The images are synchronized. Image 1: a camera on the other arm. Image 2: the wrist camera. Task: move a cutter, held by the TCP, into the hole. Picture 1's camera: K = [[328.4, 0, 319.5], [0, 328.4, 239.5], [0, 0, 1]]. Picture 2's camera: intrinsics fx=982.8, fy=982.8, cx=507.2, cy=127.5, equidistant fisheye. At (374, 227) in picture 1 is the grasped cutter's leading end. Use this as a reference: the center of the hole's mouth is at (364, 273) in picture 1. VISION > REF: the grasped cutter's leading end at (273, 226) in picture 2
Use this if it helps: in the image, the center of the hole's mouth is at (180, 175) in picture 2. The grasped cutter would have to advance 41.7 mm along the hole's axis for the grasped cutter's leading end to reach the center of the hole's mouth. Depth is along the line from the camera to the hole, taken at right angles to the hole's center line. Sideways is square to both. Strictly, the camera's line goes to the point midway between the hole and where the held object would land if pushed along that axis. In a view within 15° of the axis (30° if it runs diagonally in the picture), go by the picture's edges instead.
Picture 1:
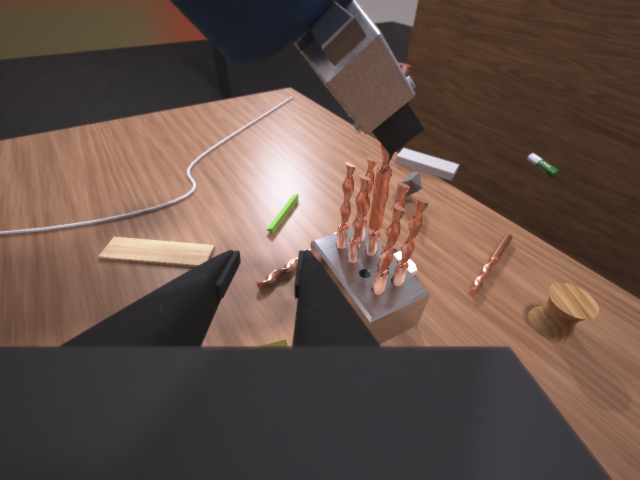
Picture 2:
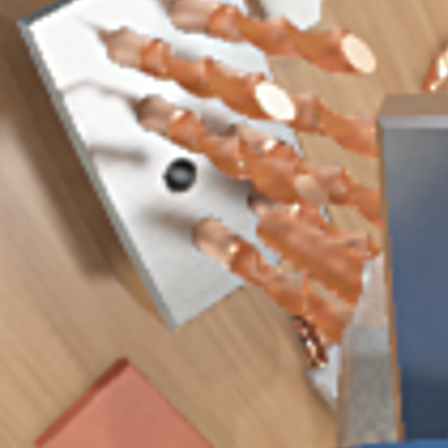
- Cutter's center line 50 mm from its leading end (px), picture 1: (387, 152)
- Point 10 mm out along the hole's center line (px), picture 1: (366, 263)
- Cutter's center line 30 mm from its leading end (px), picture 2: (357, 280)
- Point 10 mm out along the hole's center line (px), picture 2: (199, 186)
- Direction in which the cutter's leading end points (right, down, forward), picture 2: [-0.64, -0.21, 0.74]
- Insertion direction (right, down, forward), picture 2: [-0.66, -0.19, 0.72]
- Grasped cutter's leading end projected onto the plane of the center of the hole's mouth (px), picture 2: (183, 174)
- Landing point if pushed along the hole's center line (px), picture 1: (365, 272)
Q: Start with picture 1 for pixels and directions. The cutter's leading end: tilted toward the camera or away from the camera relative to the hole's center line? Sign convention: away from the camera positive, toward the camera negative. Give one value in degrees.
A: +1
